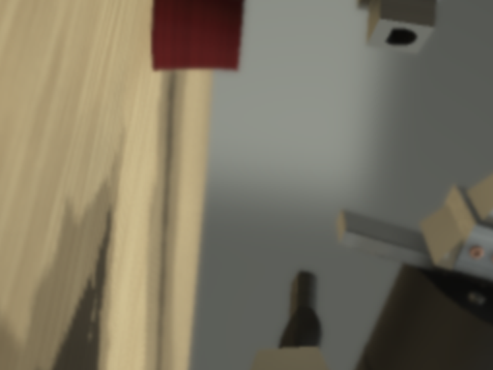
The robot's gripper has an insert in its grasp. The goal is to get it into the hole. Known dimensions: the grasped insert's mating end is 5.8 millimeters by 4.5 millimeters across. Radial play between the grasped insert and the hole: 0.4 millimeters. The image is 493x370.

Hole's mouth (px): (399, 37)
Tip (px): (303, 278)
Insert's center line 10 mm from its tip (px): (300, 325)
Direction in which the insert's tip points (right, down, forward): [0.04, -0.90, 0.44]
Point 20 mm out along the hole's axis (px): (392, 142)
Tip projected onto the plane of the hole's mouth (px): (320, 45)
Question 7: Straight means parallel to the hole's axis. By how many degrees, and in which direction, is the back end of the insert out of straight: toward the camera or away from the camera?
22°, toward the camera
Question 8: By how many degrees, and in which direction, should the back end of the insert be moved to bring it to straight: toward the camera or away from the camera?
22°, away from the camera
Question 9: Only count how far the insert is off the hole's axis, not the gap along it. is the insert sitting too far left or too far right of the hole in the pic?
too far left
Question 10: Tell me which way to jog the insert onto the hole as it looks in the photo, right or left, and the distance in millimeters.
Right, 15 millimeters
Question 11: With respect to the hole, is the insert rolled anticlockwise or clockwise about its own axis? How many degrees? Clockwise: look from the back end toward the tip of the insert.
Unclear from this view: probably between 27 degrees clockwise and 1 degree anticlockwise. I'd look again from closer, or from another side.
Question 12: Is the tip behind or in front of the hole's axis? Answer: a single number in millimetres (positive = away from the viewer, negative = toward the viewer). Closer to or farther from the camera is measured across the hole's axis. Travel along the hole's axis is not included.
5
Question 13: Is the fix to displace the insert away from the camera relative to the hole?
No
